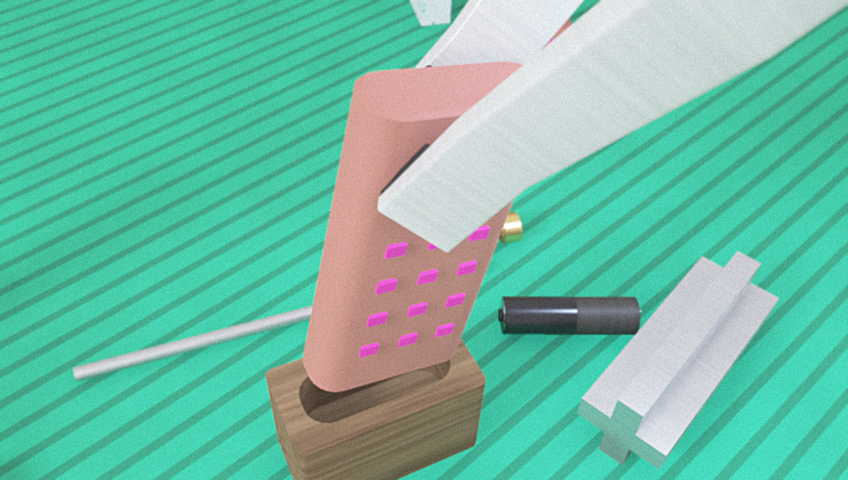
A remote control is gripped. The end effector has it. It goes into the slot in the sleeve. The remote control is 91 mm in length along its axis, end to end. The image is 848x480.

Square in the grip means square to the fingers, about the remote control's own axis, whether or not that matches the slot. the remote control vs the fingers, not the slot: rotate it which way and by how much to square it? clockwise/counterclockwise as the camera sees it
clockwise, 29.0°

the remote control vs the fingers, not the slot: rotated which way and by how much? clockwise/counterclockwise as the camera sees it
counterclockwise, 29.0°

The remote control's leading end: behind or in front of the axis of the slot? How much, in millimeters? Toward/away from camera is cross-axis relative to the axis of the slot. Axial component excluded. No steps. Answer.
in front, 2 mm

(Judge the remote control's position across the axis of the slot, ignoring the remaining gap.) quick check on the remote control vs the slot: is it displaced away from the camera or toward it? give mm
toward the camera, 2 mm

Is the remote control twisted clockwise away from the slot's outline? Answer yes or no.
No

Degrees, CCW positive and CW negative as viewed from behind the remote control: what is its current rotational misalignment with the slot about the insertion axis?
1.6°

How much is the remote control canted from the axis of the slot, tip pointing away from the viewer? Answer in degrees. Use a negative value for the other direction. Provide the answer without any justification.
-4.1

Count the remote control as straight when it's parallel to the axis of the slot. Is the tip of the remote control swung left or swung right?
It's swung left.

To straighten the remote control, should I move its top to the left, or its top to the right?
Top to the left

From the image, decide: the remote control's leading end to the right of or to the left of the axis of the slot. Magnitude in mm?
right, 2 mm

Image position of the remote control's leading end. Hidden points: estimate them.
(381, 354)

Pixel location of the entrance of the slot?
(376, 377)

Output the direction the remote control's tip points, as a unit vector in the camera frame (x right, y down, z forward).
[-0.22, 0.73, 0.65]

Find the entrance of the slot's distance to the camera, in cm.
24.7 cm

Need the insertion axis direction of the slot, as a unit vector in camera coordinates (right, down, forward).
[-0.03, 0.69, 0.73]

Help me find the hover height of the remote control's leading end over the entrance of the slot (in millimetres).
15 mm

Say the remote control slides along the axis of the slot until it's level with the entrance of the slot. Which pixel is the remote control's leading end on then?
(381, 382)

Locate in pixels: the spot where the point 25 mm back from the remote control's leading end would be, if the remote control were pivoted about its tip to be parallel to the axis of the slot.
(380, 299)
